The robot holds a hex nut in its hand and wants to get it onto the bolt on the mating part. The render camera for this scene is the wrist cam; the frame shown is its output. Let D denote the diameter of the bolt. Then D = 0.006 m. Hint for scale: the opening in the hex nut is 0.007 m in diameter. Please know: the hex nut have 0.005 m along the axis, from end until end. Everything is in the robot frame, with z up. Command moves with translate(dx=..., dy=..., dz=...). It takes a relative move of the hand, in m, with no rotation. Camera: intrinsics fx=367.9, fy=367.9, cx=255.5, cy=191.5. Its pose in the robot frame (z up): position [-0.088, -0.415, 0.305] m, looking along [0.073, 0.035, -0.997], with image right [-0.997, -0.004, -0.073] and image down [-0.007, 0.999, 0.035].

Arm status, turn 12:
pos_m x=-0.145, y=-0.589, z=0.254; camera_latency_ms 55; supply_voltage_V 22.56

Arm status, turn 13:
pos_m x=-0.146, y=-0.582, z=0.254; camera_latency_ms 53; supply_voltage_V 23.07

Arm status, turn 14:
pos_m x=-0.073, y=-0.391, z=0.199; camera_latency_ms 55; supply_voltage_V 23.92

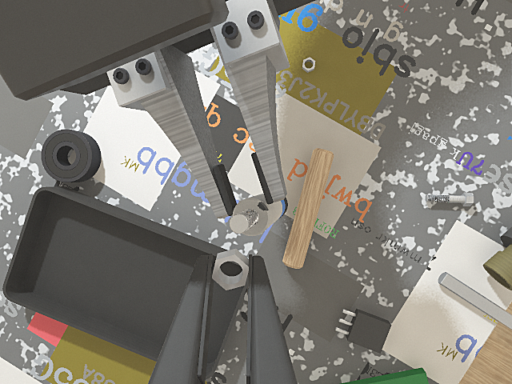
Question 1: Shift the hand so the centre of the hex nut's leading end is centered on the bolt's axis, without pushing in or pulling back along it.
translate(dx=-0.002, dy=-0.012, dz=0.000)

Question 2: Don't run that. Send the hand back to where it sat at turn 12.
translate(dx=-0.072, dy=-0.198, dz=0.055)
